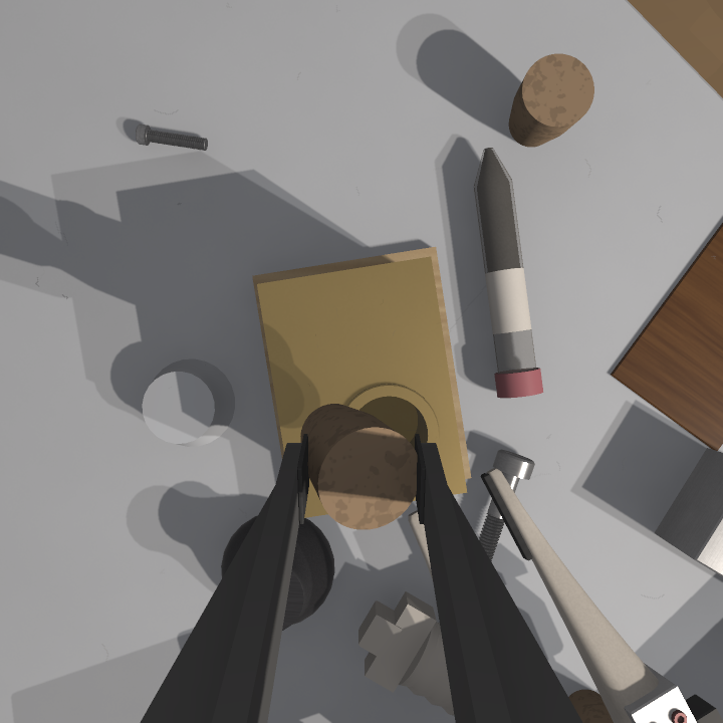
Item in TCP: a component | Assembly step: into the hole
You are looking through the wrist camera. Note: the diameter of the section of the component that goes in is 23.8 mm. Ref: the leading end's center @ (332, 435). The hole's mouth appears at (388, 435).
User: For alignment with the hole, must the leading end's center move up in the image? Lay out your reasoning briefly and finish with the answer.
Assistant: Leading end at (332, 435), hole at (388, 435)
Gap along the axis ≈ 14.3 mm
Pushed straight in, it lands at (334, 428)
Its miss has a component of 7.1 px up in the image
Scale that way ≈ 3.24 px/mm
Offset = 7.1 / 3.24 = 2.2 mm
=> No

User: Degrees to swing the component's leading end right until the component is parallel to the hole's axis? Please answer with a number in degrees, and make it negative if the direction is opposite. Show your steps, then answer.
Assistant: Leading end at (332, 435)
30 mm back along its center line: (363, 471)
If it were straight, that would be at (326, 453)
The difference has a component of 36.9 px right
At about 4.16 px/mm, that's 36.9 / 4.16 = 8.9 mm
Its back end leans asin(8.9 / 30) = 17° that way, so its leading end points left
=> 17

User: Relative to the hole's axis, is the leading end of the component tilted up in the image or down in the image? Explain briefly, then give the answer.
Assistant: Leading end at (332, 435)
30 mm back along its center line: (363, 471)
If it were straight, that would be at (326, 453)
The difference has a component of 19.0 px down in the image
At about 4.14 px/mm, that's 19.0 / 4.14 = 4.6 mm
Its back end leans asin(4.6 / 30) = 9° that way, so its leading end points up in the image
=> Up
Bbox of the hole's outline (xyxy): [350, 396, 427, 473]
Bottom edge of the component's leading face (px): (331, 465)
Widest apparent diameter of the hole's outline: 78 px
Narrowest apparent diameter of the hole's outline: 77 px
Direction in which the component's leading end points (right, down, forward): [-0.30, -0.19, 0.94]
